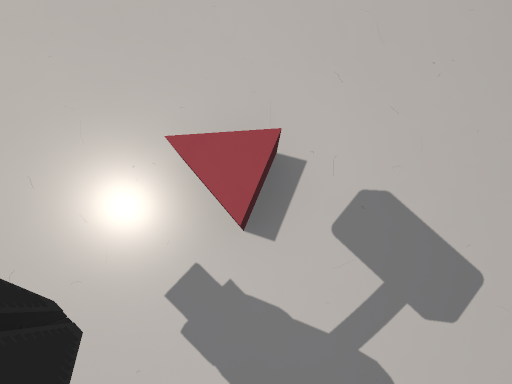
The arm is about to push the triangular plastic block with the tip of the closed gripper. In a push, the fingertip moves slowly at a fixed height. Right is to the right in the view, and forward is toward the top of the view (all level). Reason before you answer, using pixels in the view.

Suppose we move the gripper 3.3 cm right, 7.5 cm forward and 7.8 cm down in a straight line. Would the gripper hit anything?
Path of the gripper's tip: (51, 334) to (201, 166)
Height above the table: 8.6 cm to 0.8 cm
After 8.6 cm, a finger hits the triangular plastic block at (206, 185).
Answer: Yes.
